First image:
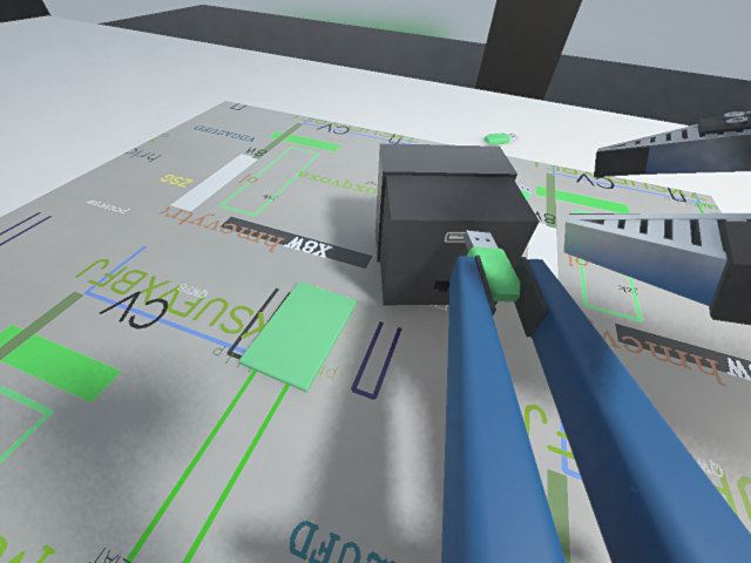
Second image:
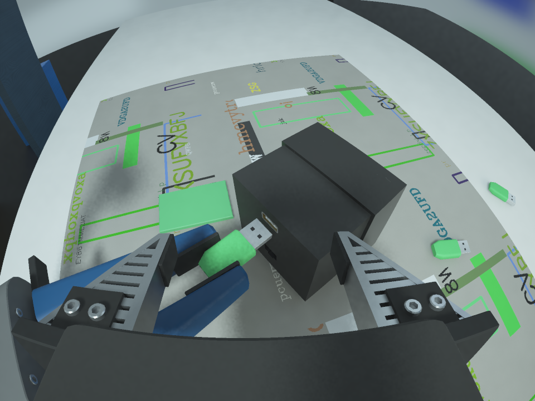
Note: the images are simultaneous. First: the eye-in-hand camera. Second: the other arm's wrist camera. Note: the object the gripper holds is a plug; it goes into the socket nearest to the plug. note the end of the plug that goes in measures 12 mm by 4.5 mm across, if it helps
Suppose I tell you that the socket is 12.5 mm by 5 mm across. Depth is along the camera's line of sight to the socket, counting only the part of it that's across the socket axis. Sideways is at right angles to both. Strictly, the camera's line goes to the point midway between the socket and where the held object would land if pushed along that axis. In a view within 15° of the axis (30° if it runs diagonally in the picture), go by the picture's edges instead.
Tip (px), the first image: [476, 235]
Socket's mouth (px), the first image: [459, 237]
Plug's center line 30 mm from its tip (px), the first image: [499, 283]
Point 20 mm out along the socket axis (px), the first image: [468, 266]
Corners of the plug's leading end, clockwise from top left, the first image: [466, 230], [490, 232], [486, 240], [462, 237]
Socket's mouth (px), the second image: [269, 222]
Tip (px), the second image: [264, 227]
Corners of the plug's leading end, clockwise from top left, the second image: [256, 217], [272, 234], [271, 238], [256, 221]
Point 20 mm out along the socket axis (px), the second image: [239, 242]
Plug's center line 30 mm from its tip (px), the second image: [217, 263]
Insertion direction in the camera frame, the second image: [0.79, -0.50, 0.36]
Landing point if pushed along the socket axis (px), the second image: [275, 220]
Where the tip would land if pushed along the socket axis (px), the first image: [472, 225]
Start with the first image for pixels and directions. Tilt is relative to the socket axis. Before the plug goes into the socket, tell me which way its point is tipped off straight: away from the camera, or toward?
Toward
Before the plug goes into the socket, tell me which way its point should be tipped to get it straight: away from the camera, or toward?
Away
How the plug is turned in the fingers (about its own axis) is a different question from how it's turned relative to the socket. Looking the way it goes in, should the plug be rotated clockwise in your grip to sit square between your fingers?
No
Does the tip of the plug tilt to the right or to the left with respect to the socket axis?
Left
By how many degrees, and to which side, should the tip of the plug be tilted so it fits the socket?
3° to the right
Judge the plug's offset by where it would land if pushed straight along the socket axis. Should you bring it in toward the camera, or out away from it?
Out away from it
